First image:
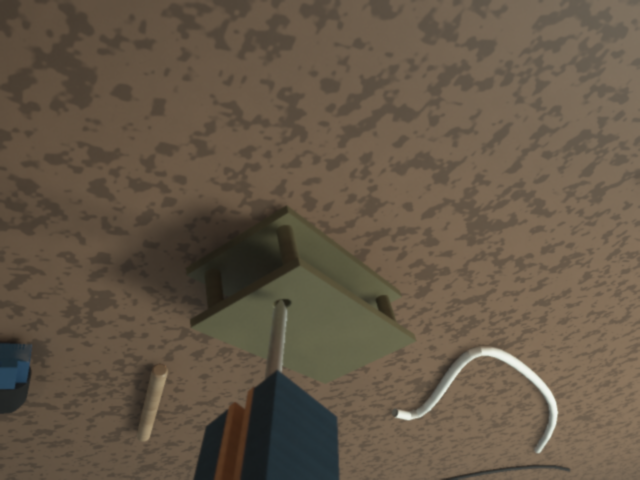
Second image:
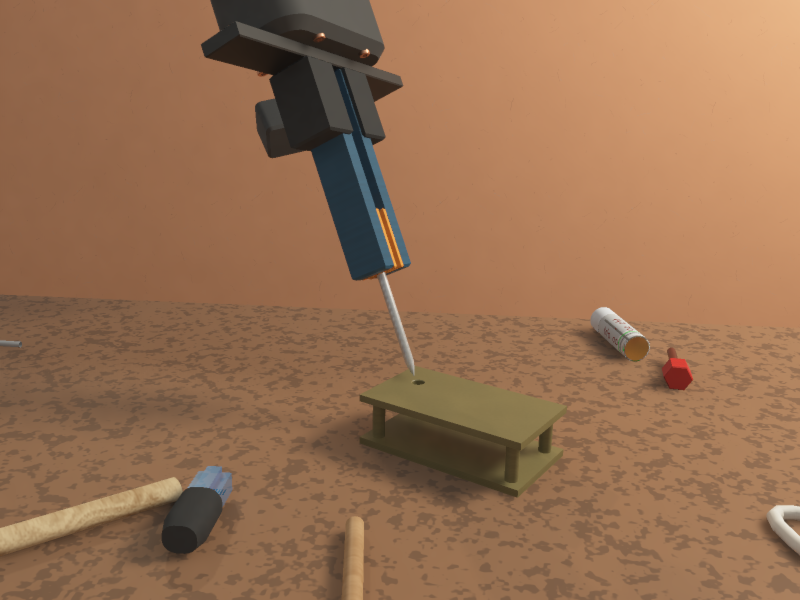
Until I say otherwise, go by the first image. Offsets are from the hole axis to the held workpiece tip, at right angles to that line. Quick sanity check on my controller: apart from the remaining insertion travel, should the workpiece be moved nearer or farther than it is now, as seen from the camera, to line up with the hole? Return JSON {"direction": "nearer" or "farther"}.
{"direction": "farther"}

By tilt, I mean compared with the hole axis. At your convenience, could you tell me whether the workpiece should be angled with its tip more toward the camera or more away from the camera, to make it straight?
Toward

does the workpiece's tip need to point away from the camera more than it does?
no

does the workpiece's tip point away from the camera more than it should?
yes

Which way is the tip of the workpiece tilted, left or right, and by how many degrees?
Right, 9 degrees
